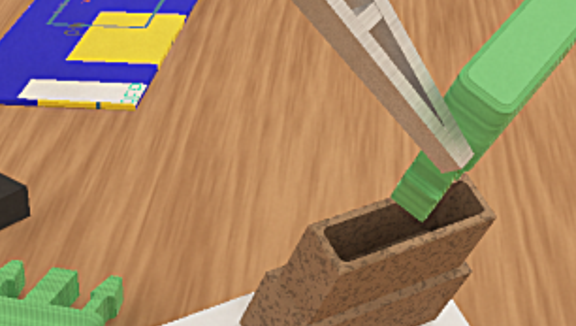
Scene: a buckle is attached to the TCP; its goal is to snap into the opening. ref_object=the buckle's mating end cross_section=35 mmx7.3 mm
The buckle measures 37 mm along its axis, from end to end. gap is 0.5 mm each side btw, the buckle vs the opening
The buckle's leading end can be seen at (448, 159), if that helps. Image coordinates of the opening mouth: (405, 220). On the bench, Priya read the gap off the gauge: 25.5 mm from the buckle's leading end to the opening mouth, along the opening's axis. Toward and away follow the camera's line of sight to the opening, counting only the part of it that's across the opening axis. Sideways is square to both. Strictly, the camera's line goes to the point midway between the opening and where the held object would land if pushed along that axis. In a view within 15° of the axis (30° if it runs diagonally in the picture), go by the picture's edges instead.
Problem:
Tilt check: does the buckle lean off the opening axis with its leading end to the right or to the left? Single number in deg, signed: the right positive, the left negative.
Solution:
-1

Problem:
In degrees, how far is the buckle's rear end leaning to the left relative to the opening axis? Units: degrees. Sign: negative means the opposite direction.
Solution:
-1

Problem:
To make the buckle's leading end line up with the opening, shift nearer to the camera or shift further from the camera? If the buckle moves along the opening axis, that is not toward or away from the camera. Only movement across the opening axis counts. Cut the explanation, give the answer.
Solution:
Further

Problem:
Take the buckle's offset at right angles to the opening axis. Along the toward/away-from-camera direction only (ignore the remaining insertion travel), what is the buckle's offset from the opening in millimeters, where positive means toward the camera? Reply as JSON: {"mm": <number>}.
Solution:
{"mm": 4.1}

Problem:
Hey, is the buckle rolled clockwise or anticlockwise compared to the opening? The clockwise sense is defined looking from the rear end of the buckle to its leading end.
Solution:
Anticlockwise
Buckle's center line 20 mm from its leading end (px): (495, 92)
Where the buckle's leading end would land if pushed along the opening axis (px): (399, 235)
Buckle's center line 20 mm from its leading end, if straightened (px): (493, 91)
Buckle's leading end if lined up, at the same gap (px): (455, 143)
